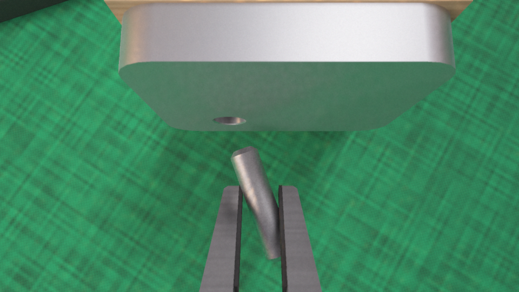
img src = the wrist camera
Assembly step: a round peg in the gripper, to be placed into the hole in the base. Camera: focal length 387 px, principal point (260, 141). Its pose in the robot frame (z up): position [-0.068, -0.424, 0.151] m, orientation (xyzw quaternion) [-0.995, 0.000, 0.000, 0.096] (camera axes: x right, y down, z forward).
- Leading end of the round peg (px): (242, 149)
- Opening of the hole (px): (229, 121)
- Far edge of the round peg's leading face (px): (241, 149)
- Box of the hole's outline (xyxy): [213, 117, 244, 124]
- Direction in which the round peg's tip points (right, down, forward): [-0.34, -0.94, 0.06]
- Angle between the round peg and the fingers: 46.4 degrees
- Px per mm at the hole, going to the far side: 0.9
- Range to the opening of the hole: 10.6 cm
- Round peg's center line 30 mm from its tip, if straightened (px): (241, 262)
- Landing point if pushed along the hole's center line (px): (242, 123)
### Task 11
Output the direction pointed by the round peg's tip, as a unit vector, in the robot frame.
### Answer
[-0.34, 0.93, 0.12]
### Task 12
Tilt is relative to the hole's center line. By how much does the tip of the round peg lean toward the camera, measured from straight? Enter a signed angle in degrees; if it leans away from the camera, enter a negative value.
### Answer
6.1°
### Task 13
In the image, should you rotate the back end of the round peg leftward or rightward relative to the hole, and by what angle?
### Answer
Leftward, 20.3°
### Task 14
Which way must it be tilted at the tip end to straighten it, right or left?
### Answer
right
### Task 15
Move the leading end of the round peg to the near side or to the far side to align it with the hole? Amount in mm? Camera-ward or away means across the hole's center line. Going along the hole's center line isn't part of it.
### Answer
Near side, 2.6 mm
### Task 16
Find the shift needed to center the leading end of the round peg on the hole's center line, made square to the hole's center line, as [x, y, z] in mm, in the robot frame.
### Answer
[-3.5, 0.0, 2.8]
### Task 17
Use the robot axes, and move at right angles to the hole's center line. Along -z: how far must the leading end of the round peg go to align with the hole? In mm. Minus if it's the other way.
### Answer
-2.8
